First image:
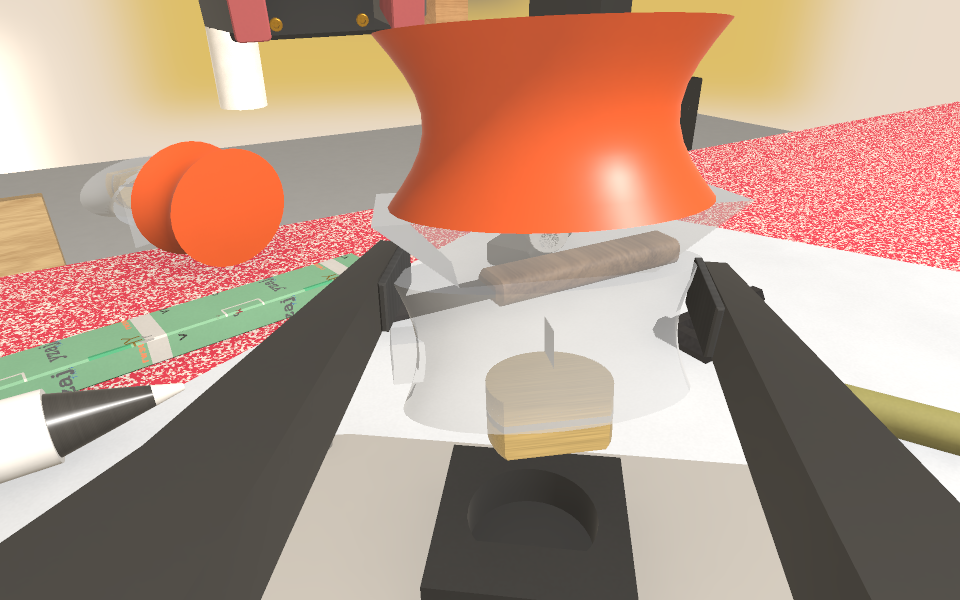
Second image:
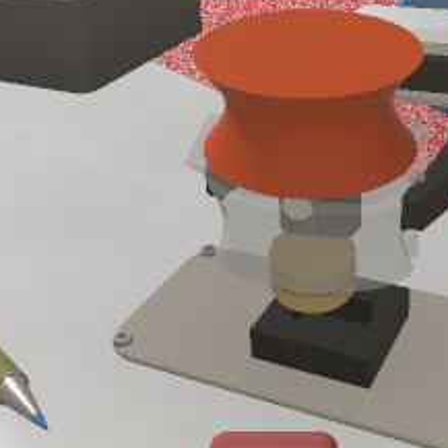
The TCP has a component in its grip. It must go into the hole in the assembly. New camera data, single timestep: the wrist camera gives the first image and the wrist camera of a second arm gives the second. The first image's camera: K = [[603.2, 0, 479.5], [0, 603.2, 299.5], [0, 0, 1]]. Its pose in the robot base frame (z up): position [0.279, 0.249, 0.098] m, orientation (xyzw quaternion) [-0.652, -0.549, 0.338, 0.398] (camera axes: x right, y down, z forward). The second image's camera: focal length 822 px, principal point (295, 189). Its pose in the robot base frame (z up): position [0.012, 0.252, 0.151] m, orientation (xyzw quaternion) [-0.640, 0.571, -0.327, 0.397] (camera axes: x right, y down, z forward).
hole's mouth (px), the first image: (532, 514)
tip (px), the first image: (548, 435)
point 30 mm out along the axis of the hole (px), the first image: (539, 379)
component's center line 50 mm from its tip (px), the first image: (549, 162)
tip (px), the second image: (313, 285)
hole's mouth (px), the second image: (332, 308)
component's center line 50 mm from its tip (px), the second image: (309, 124)
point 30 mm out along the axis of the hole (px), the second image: (330, 216)
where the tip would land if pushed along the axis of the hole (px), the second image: (314, 322)
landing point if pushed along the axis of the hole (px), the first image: (545, 484)
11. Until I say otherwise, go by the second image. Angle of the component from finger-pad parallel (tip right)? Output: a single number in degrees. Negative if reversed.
-4
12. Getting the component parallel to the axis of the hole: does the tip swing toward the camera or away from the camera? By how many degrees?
toward, 7 deg
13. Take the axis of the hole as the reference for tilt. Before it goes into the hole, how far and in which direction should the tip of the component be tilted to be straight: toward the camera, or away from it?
7° toward the camera
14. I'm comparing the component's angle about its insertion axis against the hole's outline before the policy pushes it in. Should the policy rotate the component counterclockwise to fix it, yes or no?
No.
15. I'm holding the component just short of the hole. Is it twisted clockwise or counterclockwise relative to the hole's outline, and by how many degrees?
Counterclockwise, 14 degrees.
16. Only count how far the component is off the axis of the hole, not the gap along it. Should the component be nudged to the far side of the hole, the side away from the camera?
Yes
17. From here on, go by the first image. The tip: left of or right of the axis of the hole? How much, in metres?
right, 0.0022 m
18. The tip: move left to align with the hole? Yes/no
yes
